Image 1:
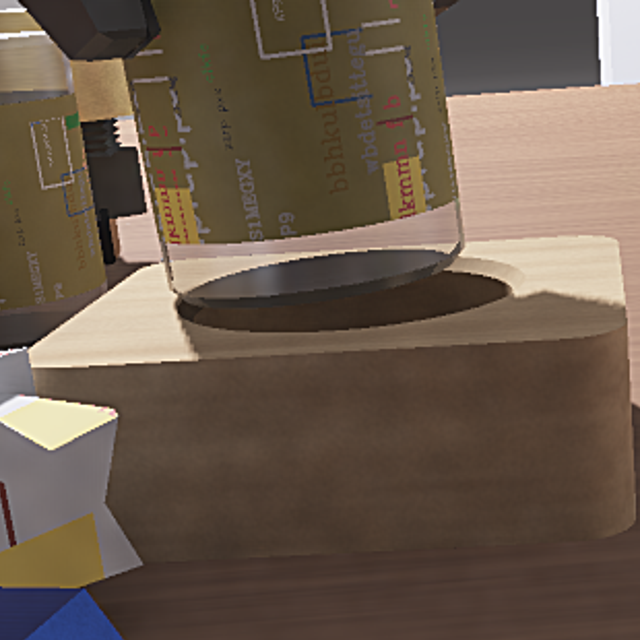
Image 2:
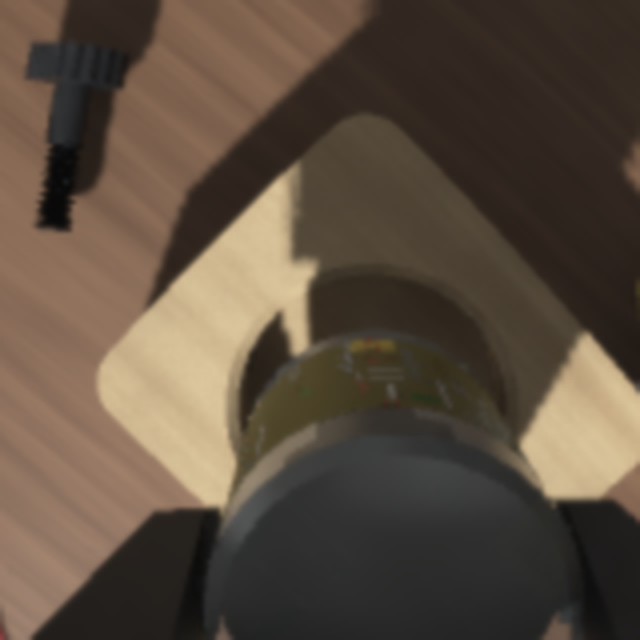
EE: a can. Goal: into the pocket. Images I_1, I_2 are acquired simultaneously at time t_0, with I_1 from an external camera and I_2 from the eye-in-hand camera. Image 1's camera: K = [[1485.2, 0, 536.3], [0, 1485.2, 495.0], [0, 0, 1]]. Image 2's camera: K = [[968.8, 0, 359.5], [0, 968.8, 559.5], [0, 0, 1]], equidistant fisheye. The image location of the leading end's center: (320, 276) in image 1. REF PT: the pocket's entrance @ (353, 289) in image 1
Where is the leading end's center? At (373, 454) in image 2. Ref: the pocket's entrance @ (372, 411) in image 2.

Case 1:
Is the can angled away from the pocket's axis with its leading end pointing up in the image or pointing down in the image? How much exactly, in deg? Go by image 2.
up, 2.8 deg
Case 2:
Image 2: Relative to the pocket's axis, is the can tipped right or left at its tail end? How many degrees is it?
right, 1.5 deg
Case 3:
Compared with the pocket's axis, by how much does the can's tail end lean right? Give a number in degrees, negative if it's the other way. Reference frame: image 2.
1.5
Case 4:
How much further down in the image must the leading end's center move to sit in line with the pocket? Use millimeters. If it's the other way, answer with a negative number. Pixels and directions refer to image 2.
-7.4
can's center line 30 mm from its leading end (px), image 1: (286, 72)
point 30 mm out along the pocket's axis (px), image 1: (330, 81)
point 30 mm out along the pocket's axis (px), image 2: (375, 456)
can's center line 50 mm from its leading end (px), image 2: (390, 576)
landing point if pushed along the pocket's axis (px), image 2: (373, 452)
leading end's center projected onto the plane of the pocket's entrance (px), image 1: (321, 284)
